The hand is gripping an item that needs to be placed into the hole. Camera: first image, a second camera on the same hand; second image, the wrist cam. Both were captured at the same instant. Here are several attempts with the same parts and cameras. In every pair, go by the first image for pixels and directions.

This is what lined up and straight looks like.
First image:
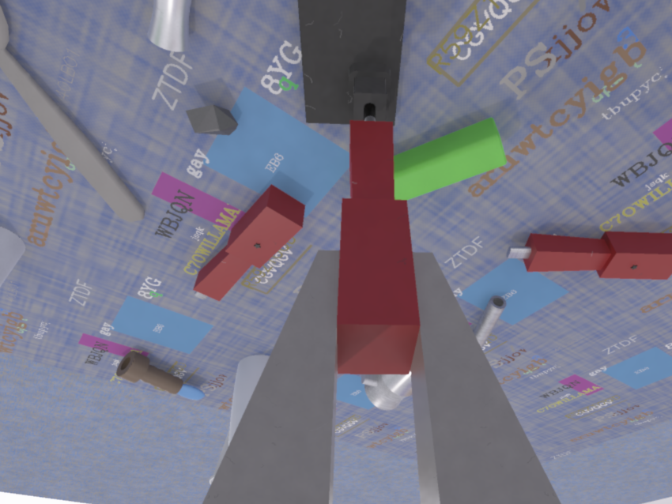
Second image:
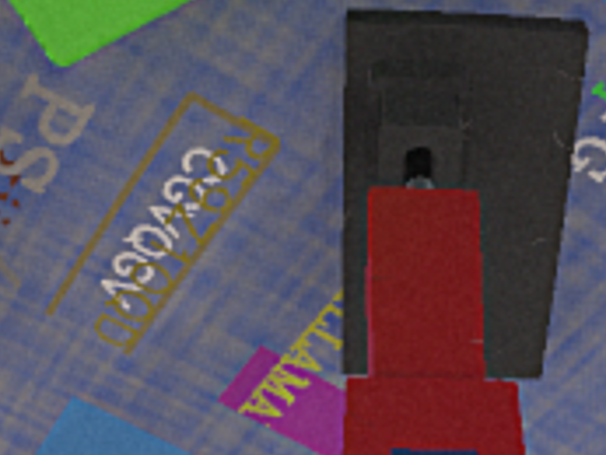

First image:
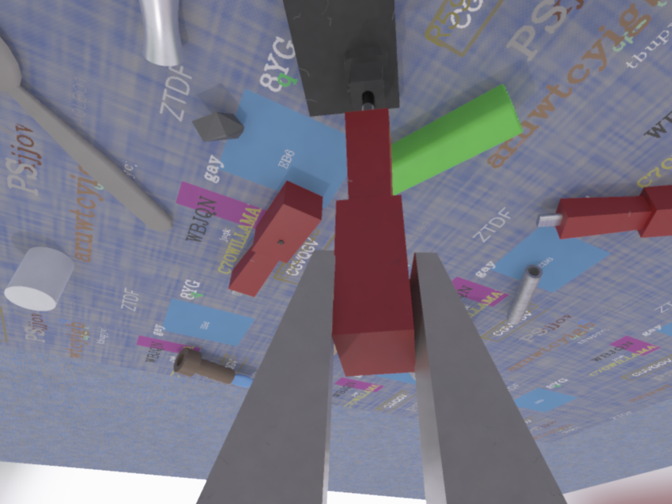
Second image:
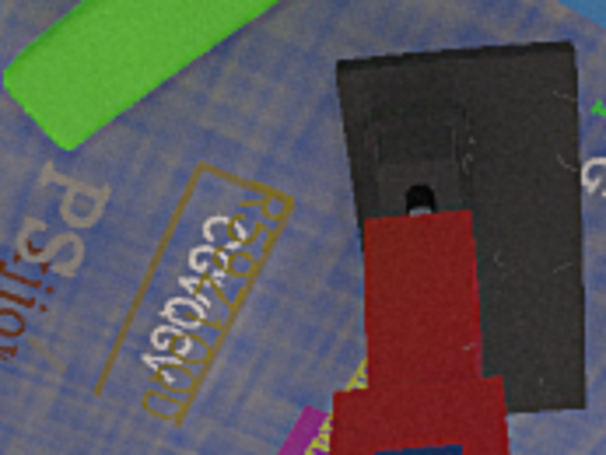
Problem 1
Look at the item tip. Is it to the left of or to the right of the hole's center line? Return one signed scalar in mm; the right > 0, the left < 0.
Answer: 0
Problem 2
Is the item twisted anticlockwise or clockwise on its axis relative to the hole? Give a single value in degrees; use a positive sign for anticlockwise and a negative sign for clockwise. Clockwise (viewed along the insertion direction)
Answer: 0
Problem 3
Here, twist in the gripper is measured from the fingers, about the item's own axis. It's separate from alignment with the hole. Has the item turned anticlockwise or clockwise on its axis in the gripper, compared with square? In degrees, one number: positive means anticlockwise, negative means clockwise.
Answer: 8
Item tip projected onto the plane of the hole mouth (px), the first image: (368,101)
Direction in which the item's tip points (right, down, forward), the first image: [-0.03, -0.80, 0.60]

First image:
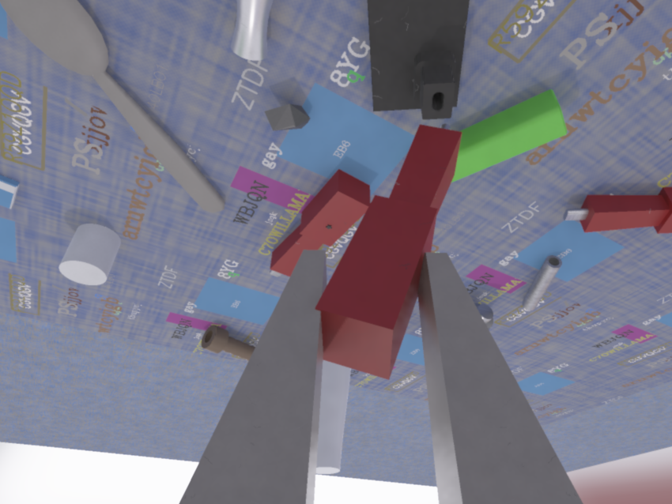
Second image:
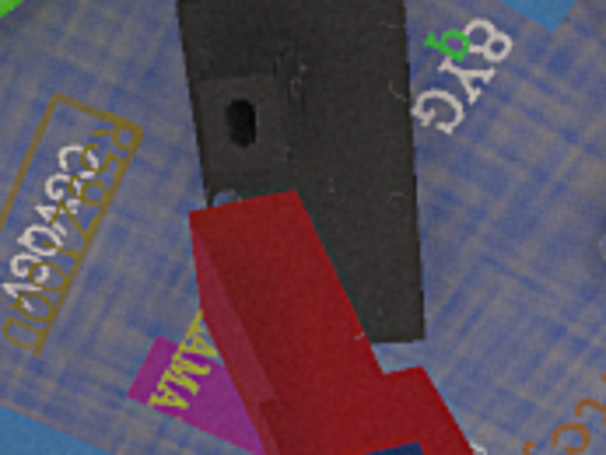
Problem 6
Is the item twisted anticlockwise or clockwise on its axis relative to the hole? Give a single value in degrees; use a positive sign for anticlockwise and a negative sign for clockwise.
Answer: -3
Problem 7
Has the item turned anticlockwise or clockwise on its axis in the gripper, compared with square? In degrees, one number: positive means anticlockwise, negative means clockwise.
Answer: 2
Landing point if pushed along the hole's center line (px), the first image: (437,92)
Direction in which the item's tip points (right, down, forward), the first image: [0.32, -0.71, 0.63]

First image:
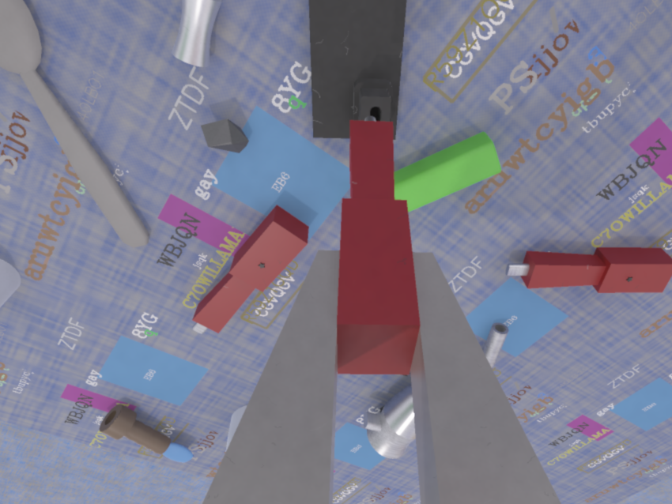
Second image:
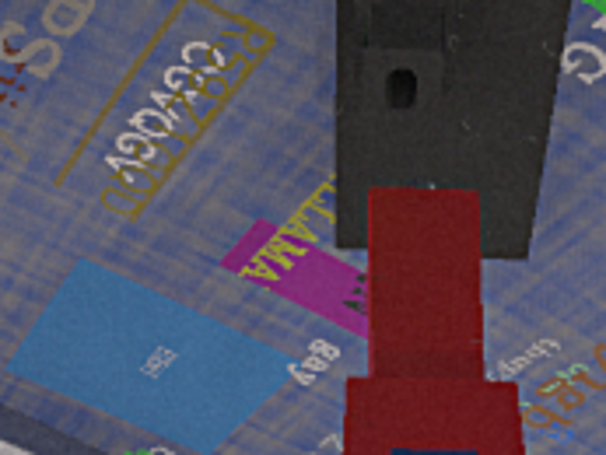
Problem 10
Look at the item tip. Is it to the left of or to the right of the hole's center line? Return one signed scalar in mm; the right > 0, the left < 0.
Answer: -3
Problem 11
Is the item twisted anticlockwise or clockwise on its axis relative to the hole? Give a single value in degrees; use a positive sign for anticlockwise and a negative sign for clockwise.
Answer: 0
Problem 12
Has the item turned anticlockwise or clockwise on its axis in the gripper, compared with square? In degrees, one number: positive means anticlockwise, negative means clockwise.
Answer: 0
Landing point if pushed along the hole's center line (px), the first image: (366,107)
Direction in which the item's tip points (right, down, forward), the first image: [-0.02, -0.75, 0.66]

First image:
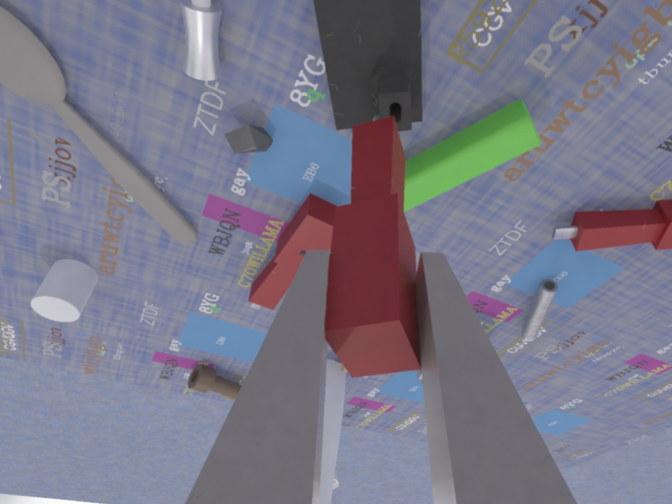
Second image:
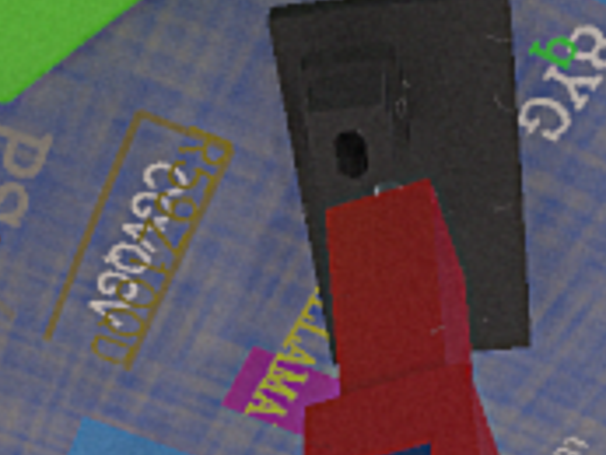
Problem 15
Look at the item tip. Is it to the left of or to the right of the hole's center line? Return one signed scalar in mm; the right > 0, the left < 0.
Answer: -6
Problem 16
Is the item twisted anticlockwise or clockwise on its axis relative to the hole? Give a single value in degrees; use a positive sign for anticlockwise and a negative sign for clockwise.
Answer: 11
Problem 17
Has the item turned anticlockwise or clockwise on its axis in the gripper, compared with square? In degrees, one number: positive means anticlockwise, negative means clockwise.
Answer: 20
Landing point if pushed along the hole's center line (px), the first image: (379,108)
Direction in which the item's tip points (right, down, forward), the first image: [0.03, -0.76, 0.65]

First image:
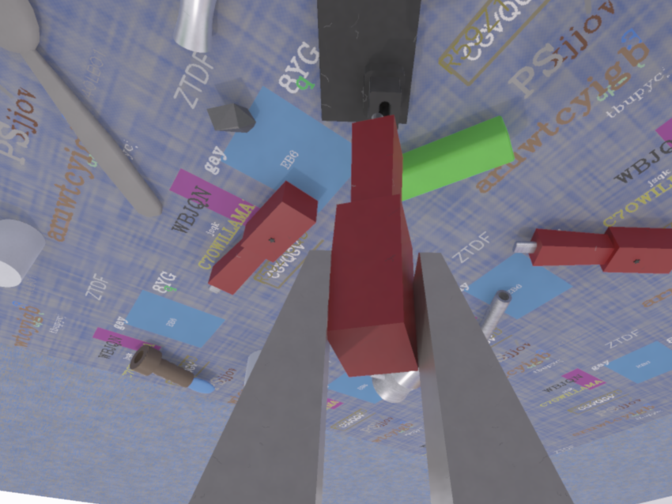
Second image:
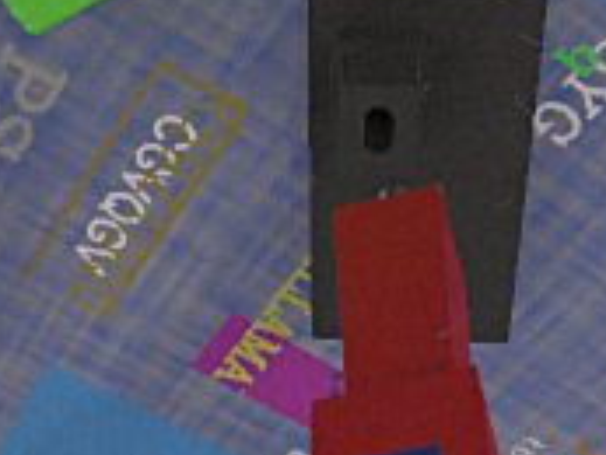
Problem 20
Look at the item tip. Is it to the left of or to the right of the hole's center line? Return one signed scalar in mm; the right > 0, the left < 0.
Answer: -2
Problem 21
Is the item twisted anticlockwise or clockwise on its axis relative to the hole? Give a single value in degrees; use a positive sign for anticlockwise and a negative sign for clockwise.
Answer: 16
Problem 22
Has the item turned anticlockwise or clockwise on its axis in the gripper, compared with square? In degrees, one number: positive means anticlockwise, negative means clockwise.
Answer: 16
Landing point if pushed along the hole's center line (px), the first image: (377,100)
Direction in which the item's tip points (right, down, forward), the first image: [0.02, -0.77, 0.64]
